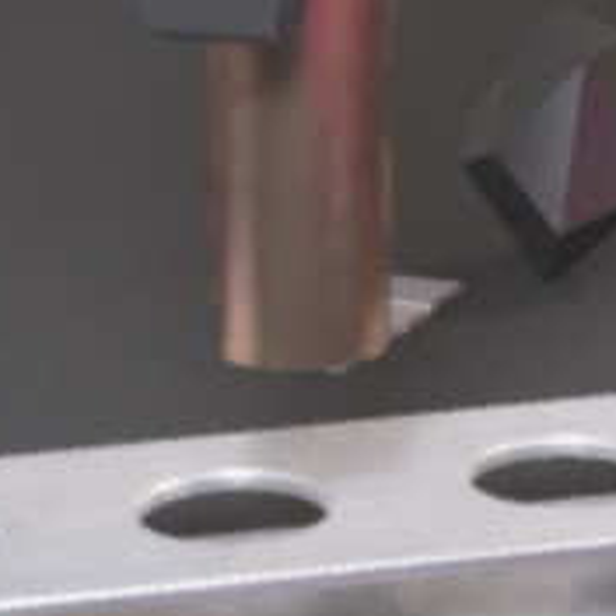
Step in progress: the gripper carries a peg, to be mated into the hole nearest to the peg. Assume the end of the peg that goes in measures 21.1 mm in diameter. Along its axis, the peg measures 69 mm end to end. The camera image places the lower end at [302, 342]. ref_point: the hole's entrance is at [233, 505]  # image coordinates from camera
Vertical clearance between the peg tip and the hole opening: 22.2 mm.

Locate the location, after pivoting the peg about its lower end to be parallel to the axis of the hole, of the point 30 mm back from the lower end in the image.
[300, 84]
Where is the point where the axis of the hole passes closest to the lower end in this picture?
[229, 333]
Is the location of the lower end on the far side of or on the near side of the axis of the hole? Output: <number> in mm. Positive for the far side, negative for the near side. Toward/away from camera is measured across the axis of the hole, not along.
-5.0
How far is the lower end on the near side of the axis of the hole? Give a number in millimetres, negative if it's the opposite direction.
5.0
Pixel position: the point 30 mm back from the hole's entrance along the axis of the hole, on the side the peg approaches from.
[227, 269]
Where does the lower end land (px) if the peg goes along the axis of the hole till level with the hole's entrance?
[303, 517]
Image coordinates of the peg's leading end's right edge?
[389, 339]
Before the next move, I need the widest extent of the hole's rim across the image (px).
193 px
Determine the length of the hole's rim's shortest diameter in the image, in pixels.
70 px
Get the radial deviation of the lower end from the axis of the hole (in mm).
10.2 mm
